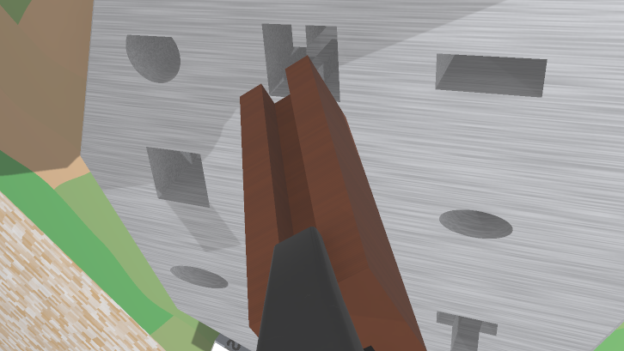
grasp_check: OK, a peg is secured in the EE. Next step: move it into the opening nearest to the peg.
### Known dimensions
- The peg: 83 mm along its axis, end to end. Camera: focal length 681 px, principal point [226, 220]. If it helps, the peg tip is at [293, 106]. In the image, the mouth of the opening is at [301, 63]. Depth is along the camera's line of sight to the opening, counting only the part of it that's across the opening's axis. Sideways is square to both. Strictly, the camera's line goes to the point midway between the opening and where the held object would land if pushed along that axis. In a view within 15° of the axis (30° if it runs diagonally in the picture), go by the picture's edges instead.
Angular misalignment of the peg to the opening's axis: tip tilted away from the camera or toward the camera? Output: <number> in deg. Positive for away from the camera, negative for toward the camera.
20
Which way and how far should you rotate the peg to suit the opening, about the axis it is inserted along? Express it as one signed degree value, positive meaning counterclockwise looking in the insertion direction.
-26°
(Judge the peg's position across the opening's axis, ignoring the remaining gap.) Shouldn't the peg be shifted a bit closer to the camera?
No
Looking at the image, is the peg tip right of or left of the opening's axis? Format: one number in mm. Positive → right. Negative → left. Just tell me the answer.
6.2
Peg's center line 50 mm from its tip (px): [315, 216]
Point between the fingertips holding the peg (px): [331, 284]
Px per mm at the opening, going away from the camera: 3.1
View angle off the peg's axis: 24 degrees
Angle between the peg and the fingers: 0 degrees
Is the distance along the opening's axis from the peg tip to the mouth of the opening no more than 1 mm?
No
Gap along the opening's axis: 25.7 mm
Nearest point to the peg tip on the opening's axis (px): [263, 103]
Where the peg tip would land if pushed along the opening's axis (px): [329, 65]
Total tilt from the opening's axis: 27 degrees
